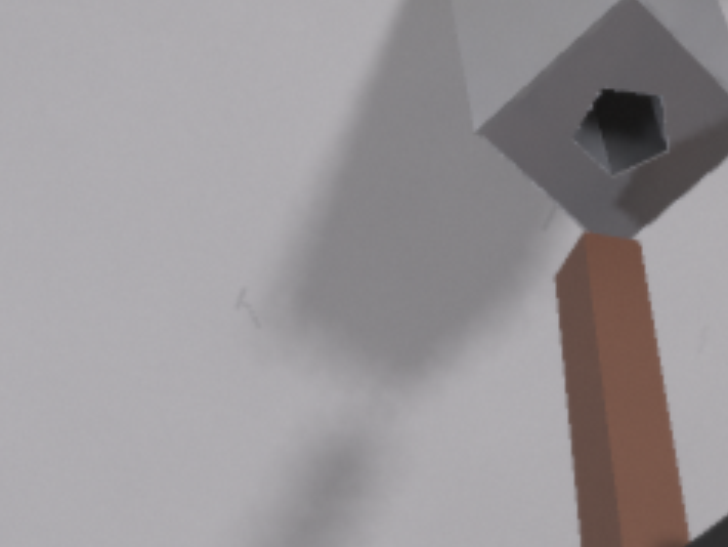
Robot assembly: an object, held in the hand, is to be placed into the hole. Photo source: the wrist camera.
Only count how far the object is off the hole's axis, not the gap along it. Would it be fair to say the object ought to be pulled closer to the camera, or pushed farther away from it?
pulled
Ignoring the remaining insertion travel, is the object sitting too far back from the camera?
Yes.
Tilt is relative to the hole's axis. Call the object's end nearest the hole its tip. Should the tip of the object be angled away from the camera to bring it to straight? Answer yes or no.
no
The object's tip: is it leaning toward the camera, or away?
away
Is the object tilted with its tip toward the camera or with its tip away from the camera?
It's tilted 3° with its tip away from the camera.
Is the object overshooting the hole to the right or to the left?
left
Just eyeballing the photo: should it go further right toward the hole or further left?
It should go further right.
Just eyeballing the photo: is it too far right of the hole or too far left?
It's too far left.
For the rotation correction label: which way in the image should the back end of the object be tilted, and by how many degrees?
Right, 3°
